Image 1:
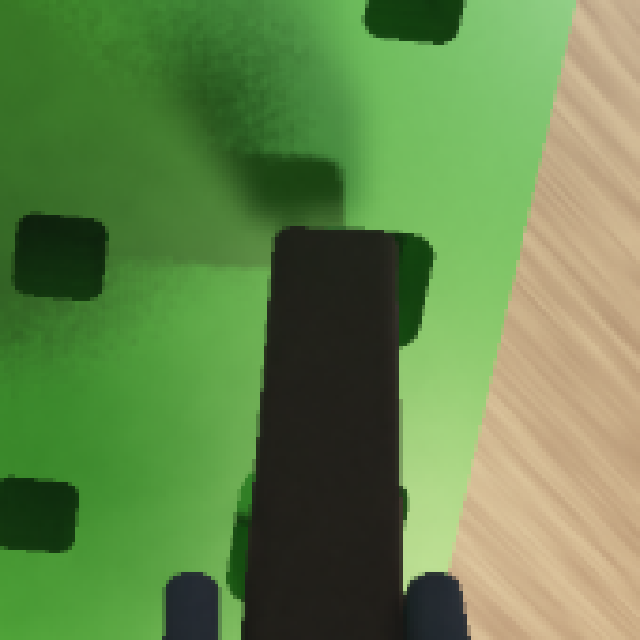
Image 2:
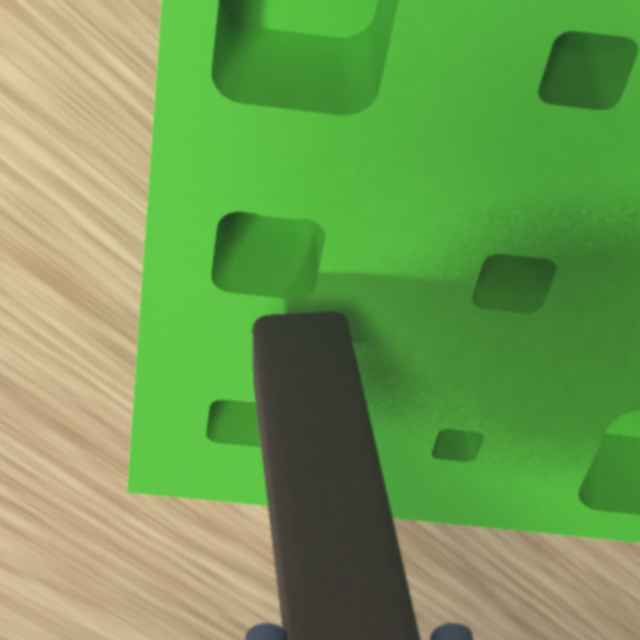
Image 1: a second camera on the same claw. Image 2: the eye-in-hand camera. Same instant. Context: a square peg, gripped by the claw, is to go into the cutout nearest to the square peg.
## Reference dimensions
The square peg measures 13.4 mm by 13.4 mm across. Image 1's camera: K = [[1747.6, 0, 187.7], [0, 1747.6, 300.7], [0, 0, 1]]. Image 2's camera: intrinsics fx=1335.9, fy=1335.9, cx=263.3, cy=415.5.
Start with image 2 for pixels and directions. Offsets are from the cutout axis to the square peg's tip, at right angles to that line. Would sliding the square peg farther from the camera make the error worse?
Yes

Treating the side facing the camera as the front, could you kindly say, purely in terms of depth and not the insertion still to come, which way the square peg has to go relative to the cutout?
Toward the front

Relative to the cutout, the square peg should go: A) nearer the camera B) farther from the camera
A

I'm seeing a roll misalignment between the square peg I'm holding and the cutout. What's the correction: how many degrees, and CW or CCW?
7.2° CW

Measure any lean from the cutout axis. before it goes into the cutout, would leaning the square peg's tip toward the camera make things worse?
no

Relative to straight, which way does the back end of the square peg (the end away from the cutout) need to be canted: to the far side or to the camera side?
Far side

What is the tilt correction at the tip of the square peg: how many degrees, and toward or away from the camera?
10.0° toward the camera

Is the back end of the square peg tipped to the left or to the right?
right

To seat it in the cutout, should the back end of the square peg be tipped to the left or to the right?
left

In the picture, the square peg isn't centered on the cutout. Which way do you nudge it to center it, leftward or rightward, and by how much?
Leftward, 5 mm
